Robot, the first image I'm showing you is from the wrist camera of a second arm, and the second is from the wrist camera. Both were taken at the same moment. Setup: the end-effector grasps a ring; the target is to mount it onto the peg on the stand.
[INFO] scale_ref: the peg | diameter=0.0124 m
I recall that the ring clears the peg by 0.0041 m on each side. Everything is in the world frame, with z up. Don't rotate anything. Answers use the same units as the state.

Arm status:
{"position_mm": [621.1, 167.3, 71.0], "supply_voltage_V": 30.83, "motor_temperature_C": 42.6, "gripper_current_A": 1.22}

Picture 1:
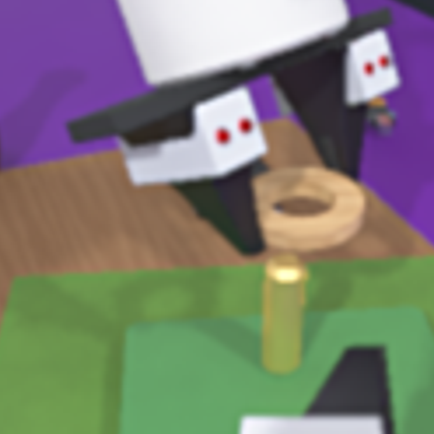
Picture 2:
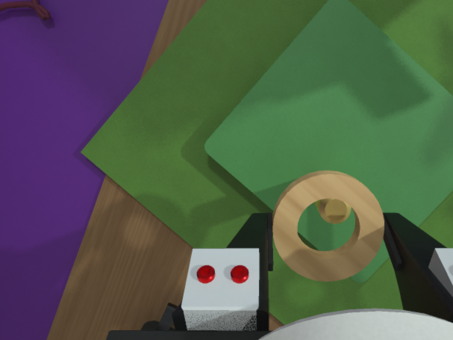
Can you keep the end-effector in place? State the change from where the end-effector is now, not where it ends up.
[0.0, 0.0, 0.0]
